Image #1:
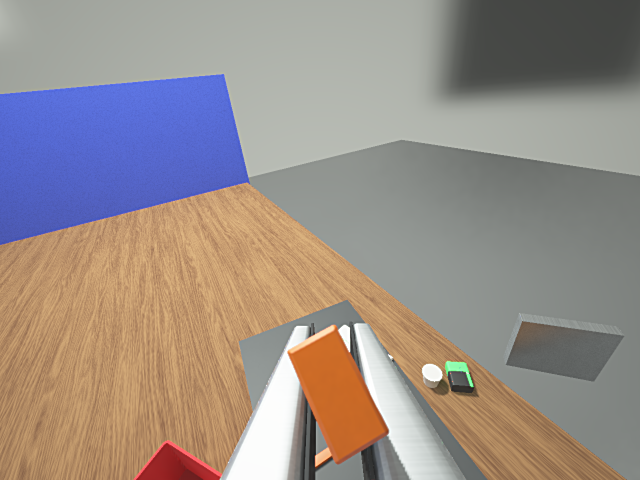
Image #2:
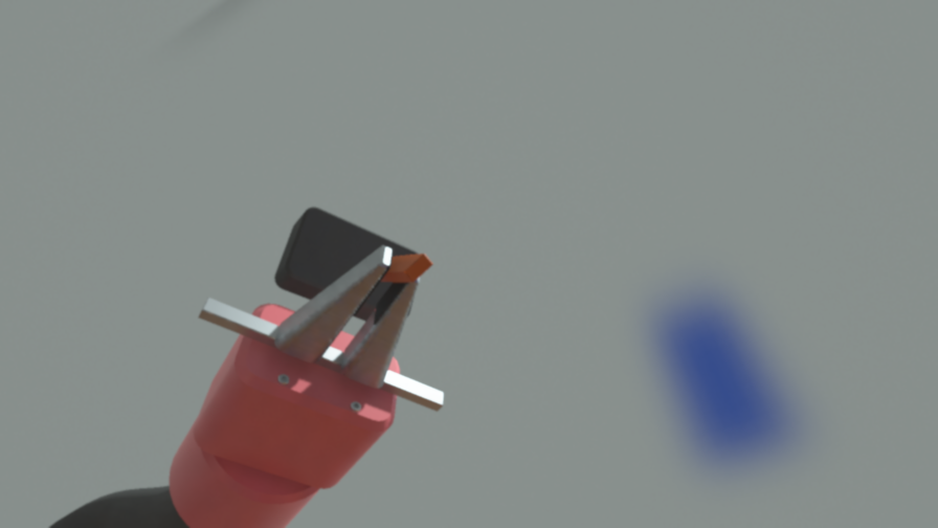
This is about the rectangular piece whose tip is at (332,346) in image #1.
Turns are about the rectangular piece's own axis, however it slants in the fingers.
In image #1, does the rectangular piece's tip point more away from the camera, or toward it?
away
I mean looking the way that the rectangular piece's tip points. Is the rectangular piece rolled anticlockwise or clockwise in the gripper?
anticlockwise
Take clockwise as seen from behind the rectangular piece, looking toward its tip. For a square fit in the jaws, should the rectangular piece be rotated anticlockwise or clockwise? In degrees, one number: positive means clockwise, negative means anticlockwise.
+25
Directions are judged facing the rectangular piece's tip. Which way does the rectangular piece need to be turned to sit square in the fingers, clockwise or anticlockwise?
anticlockwise
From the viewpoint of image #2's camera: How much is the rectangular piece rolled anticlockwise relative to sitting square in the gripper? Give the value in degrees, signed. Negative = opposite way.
-25
